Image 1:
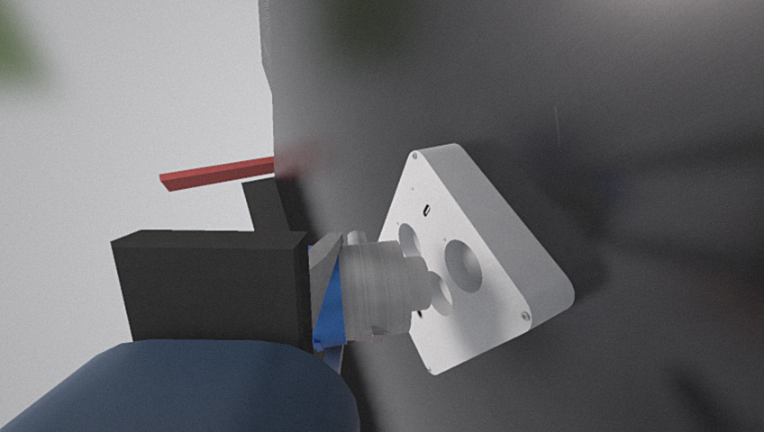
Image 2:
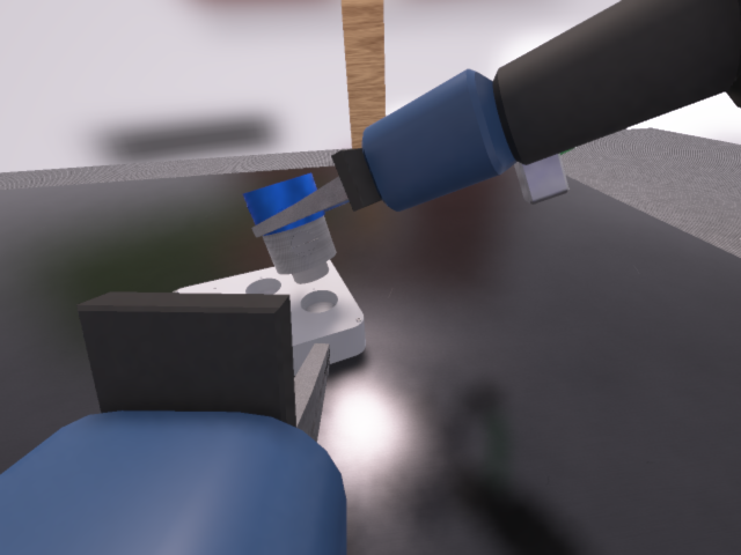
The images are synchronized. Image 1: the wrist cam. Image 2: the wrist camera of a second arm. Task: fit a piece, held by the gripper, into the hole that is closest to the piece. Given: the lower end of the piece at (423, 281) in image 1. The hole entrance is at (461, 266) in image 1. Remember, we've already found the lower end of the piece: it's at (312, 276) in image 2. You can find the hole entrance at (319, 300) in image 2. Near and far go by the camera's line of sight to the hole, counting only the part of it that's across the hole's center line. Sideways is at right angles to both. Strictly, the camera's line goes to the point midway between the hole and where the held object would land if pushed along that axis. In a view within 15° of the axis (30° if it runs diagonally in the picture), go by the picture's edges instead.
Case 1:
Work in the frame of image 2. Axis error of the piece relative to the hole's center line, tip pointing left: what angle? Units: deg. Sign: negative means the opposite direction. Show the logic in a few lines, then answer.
Tip at (312, 276)
50 mm back along its center line: (288, 212)
If it were straight, that would be at (301, 214)
The difference has a component of 13.0 px left
At about 1.48 px/mm, that's 13.0 / 1.48 = 8.8 mm
Its tail end leans asin(8.8 / 50) = 10° that way, so its tip points right
=> -10

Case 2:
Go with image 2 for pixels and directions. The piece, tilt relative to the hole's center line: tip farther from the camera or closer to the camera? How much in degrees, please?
Closer, 15 degrees
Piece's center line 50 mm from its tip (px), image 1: (325, 293)
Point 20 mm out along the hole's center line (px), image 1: (431, 278)
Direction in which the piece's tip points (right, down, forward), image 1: [0.99, -0.09, 0.14]
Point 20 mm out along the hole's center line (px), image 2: (315, 280)
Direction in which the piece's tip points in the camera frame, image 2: [0.28, 0.90, 0.34]
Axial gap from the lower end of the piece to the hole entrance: 23.9 mm
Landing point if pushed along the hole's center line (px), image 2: (316, 301)
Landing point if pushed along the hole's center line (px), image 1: (460, 267)

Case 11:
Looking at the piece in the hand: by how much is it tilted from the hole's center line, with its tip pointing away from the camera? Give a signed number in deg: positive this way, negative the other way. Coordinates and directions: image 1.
-12

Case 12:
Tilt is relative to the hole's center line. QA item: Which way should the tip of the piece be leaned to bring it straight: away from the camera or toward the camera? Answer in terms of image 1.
The tip should be leaned 12° away from the camera.

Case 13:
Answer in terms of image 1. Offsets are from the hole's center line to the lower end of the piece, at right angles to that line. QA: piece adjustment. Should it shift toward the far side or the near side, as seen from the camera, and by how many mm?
Near side, 2.0 mm

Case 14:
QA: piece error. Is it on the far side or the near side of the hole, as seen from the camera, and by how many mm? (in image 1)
Far side, 2.0 mm
